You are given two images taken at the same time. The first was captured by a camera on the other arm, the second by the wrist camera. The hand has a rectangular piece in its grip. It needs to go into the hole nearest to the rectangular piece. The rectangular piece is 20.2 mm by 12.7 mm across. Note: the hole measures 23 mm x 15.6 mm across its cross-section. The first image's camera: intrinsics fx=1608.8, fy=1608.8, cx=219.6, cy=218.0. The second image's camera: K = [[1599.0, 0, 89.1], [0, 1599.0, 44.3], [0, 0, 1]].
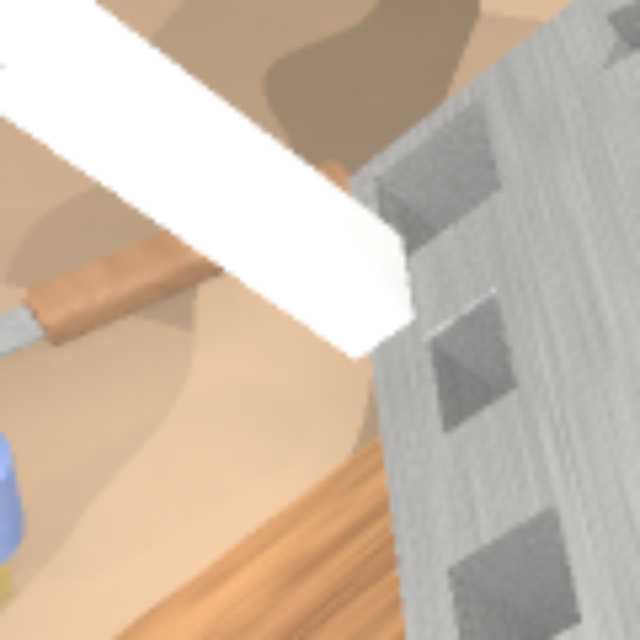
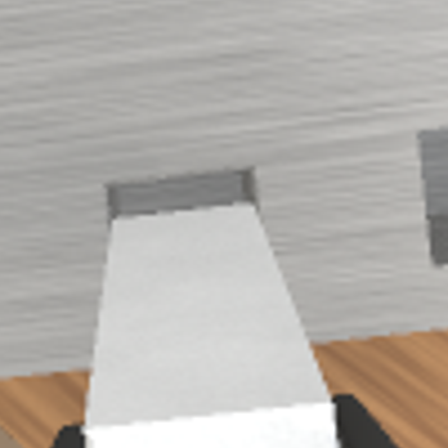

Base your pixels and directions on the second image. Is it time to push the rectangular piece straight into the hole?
Yes. It's lined up and straight, so push it straight in.
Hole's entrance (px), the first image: (467, 361)
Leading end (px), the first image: (381, 298)
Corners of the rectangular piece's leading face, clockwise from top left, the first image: (351, 278), (401, 241), (413, 319), (360, 356)
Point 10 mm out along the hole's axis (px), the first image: (429, 332)
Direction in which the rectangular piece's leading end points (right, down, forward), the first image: [0.73, 0.52, 0.45]
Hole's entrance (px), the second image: (184, 227)
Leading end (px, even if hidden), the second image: (187, 253)
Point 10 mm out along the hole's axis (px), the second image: (185, 238)
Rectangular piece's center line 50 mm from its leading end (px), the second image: (198, 338)
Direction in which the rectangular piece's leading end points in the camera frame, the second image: [0.04, -0.06, 1.00]
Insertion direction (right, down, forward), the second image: [0.04, -0.06, 1.00]
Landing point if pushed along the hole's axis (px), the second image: (184, 227)
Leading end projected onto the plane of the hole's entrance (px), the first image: (467, 361)
